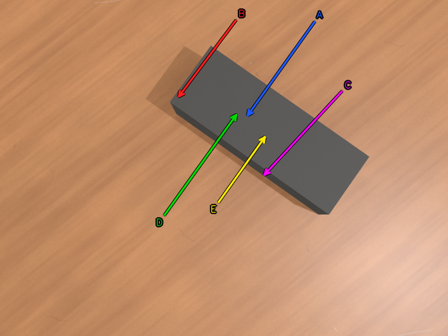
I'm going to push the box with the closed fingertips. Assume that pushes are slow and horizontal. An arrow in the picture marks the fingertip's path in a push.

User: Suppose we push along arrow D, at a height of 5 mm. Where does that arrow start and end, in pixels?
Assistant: From (164, 214) to (236, 114)

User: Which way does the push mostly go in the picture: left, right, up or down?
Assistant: up

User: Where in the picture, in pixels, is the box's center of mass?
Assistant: (267, 133)

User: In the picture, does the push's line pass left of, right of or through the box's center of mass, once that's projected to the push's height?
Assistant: Left of it

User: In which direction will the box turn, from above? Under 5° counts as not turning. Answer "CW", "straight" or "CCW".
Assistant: CW
